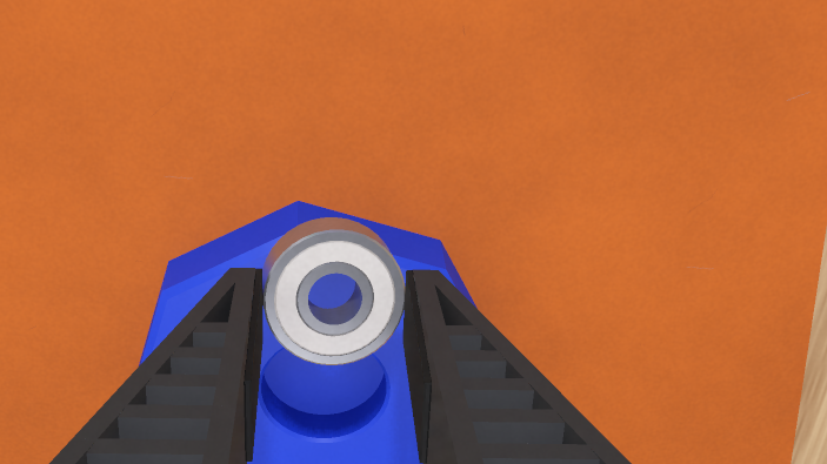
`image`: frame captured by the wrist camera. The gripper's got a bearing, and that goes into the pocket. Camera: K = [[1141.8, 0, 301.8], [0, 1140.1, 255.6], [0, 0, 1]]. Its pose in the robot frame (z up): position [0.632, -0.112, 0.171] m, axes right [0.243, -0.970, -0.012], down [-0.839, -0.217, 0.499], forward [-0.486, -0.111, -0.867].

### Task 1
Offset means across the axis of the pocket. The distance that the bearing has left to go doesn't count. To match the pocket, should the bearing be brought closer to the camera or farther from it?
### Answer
Farther

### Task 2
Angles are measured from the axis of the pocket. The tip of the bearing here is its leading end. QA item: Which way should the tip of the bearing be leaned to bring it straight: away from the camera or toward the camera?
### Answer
The tip should be leaned 13.2° toward the camera.

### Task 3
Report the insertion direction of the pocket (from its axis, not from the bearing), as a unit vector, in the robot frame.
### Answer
[0.00, 0.00, -1.00]

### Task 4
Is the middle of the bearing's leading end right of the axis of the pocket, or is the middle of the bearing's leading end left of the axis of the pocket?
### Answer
Right

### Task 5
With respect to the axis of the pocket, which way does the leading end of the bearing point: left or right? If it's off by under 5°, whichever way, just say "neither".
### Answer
Left

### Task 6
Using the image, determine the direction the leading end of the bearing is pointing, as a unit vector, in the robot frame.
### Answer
[-0.25, 0.05, -0.97]

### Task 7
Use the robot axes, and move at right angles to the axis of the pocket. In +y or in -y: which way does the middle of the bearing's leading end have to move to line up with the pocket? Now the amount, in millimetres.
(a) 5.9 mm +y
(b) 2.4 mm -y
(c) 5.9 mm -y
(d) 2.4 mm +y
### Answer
c

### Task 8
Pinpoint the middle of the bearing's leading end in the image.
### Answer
(329, 283)

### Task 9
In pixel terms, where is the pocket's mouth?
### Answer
(323, 391)

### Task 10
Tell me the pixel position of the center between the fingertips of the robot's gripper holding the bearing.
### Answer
(333, 304)

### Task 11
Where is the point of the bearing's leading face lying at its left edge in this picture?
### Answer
(260, 287)

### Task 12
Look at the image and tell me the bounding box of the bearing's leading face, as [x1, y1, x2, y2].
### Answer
[260, 217, 397, 348]

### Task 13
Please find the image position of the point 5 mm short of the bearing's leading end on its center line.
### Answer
(333, 294)

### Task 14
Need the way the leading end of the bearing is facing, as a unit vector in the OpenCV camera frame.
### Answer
[-0.09, -0.29, 0.95]

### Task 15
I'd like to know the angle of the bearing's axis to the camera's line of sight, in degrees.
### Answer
19.2°

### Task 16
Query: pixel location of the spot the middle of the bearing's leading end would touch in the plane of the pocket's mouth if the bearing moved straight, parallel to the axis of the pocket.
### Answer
(328, 256)

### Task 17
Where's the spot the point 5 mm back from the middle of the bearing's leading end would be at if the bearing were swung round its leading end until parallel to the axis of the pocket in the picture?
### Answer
(329, 301)

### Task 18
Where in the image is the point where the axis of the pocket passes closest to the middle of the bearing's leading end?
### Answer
(324, 422)
